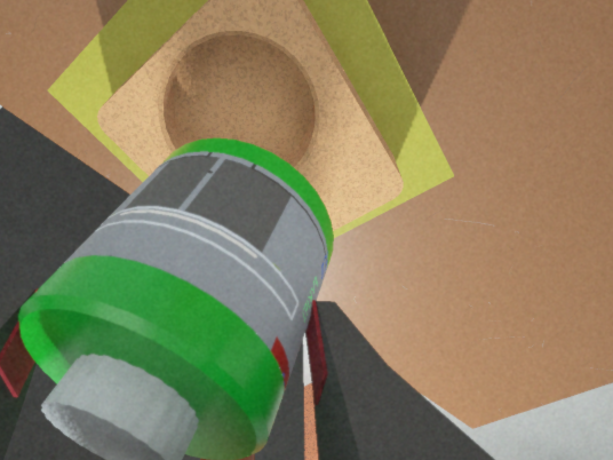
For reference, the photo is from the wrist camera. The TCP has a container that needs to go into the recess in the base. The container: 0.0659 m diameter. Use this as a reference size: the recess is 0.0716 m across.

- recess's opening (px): (238, 122)
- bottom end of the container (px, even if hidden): (241, 224)
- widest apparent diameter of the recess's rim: 157 px
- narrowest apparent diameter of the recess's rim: 148 px
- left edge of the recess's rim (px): (162, 104)
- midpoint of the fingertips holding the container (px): (180, 310)
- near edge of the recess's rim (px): (254, 39)
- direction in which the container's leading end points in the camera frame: [0.34, -0.69, 0.64]
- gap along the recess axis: 72.5 mm
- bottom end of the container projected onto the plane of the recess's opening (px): (256, 135)
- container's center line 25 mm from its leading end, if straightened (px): (233, 273)
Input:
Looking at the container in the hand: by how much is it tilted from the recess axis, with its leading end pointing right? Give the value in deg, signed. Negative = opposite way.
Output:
15
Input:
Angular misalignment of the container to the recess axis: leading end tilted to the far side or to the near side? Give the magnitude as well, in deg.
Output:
near side, 7°
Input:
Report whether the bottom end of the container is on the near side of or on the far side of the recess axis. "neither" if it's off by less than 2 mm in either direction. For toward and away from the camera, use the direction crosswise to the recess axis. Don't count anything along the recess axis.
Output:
far side
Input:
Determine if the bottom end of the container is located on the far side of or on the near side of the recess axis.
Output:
far side
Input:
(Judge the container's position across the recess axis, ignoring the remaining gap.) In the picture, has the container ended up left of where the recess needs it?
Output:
No
